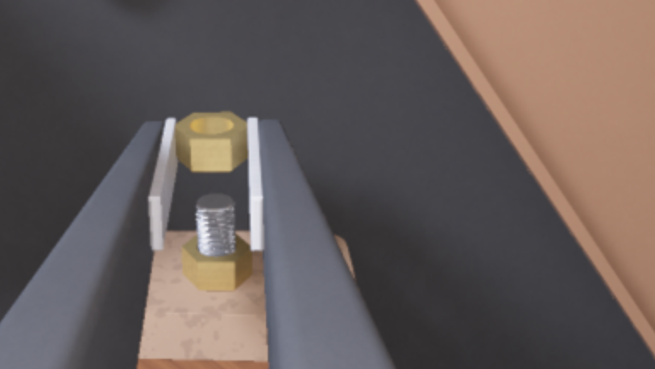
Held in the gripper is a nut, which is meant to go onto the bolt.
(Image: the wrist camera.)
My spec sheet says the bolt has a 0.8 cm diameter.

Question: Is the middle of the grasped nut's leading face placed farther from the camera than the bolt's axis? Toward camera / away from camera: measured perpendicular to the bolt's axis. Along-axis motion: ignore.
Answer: No
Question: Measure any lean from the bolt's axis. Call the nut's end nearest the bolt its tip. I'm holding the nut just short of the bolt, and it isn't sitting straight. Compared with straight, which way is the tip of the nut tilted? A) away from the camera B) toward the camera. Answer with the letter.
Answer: A
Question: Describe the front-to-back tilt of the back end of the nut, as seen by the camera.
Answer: Leaning toward the camera
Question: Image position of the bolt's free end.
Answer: (215, 201)
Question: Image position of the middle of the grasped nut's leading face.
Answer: (212, 157)
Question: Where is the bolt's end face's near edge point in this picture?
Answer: (215, 209)
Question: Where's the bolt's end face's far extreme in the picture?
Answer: (215, 193)
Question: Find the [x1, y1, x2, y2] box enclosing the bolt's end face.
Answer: [196, 193, 233, 209]
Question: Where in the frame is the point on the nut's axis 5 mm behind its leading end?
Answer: (211, 133)
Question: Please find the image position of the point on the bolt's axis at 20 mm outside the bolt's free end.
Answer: (212, 109)
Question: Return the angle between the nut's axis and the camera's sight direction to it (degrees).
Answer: 64
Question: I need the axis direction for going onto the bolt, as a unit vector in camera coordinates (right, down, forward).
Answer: [0.05, 0.95, 0.32]
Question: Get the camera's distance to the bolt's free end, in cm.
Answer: 17.1 cm
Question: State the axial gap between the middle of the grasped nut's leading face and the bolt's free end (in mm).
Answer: 11.9
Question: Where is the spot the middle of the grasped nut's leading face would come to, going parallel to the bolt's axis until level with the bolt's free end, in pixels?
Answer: (214, 212)
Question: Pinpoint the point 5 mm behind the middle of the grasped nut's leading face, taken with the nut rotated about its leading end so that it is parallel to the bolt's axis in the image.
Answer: (211, 133)
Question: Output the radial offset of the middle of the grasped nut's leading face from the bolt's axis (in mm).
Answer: 5.2
